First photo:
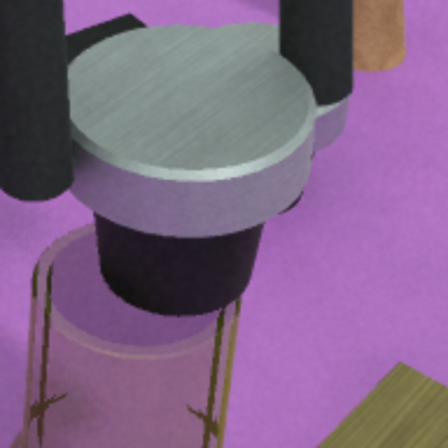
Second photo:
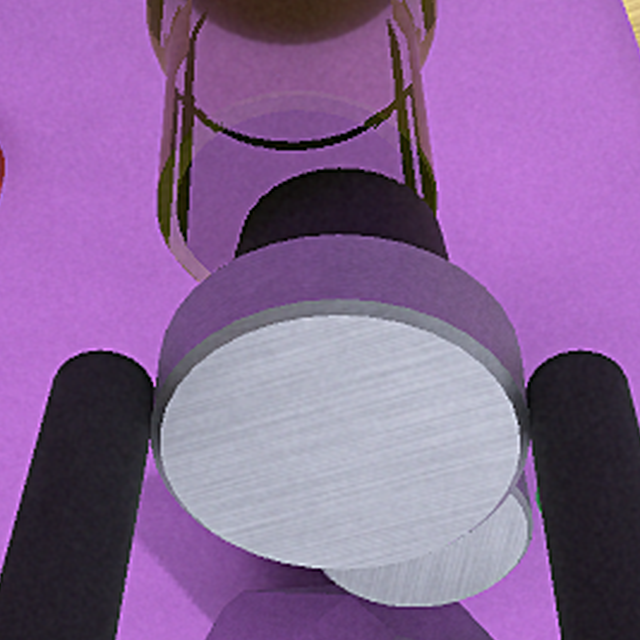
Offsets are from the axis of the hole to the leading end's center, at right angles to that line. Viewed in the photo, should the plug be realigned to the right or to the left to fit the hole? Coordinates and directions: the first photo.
Left

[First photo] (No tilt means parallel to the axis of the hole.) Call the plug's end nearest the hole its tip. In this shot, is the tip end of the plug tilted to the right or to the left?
It's tilted to the right.

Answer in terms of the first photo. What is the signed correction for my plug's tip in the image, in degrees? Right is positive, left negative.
-2.1°

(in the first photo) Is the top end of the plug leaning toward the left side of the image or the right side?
Left side
